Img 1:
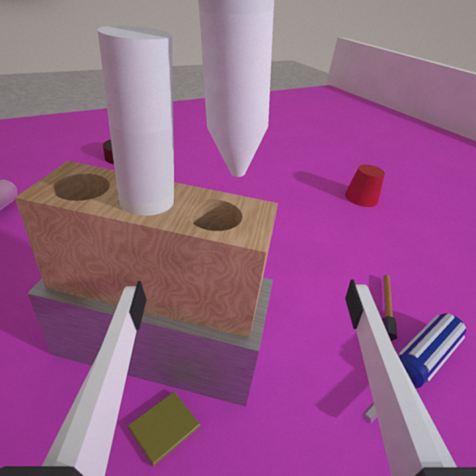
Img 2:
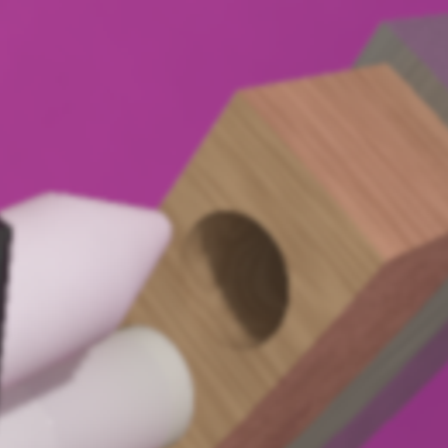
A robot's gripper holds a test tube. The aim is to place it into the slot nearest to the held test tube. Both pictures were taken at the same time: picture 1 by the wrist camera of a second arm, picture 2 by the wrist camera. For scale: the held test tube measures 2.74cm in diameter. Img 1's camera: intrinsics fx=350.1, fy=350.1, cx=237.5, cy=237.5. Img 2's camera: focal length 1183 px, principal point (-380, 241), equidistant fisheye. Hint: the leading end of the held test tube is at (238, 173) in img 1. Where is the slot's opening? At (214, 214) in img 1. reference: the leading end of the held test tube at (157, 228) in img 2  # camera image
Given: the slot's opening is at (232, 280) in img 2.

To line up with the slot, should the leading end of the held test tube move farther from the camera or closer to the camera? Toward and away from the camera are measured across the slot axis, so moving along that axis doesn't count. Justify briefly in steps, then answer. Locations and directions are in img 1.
Img 1: tip at (238, 173), slot at (214, 214)
Img 2: tip at (157, 228), slot at (232, 280)
Let g be the gap along the axis, d the offset away from img 1's camera, and s the offset to the right in img 1
s ≈ 9.5 mm
In img 1 it looks 21.1 mm out along the axis: 0.83 g + 0.56 d - 0.02 s = 21.1
In img 2 it looks -13.8 mm across the axis (down is positive): -0.81 d - 0.59 s = -13.8
Solving: g = 18.8 mm, d = 10.1 mm
=> Closer

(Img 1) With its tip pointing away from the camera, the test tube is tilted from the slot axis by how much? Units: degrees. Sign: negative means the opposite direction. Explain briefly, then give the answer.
If it were straight, the test tube would be seen about 63° from end-on
It's seen about 60° from end-on
Its rear end leans 63 - 60 = 3° closer to the camera, so its tip points farther from the camera
=> 3

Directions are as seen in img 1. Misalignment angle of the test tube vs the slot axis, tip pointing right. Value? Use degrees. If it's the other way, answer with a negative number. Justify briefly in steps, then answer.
Tip at (238, 173)
50 mm back along its center line: (236, 63)
If it were straight, that would be at (250, 63)
The difference has a component of 13.6 px left
At about 2.47 px/mm, that's 13.6 / 2.47 = 5.5 mm
Its rear end leans asin(5.5 / 50) = 6° that way, so its tip points right
=> 6

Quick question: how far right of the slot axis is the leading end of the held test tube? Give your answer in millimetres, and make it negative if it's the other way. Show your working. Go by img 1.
Tip at (238, 173), slot at (214, 214)
Gap along the axis ≈ 18.9 mm
Pushed straight in, it lands at (234, 205)
Its miss has a component of 18.5 px right
Scale that way ≈ 1.94 px/mm
Offset = 18.5 / 1.94 = 9.5 mm
=> 9.5
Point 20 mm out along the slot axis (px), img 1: (217, 179)
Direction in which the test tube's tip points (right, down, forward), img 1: [0.01, 0.76, 0.65]
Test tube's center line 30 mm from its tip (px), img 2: (46, 279)
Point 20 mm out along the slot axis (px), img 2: (171, 303)
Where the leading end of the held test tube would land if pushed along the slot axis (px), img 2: (216, 211)

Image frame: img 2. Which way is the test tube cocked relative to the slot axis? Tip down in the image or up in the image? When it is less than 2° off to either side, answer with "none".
Up

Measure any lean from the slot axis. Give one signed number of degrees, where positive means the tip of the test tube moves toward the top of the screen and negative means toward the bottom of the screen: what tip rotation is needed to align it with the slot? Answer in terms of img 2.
-6
